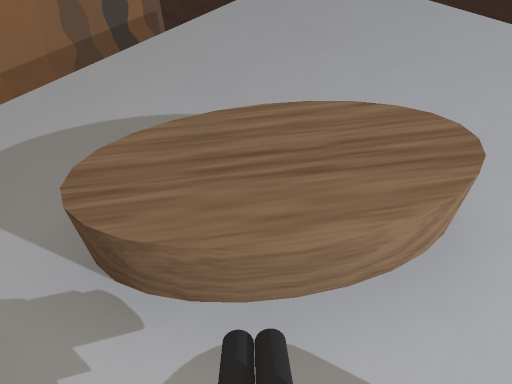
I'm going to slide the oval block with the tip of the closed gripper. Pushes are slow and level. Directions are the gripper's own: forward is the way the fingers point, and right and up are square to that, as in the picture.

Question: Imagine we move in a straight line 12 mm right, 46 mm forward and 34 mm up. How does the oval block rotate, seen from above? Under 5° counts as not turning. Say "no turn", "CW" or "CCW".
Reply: no turn

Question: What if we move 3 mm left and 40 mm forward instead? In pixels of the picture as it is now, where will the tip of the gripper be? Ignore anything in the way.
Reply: (245, 287)

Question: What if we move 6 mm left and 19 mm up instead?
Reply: (233, 287)

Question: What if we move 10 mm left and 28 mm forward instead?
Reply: (227, 303)

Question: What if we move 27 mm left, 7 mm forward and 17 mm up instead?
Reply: (164, 285)
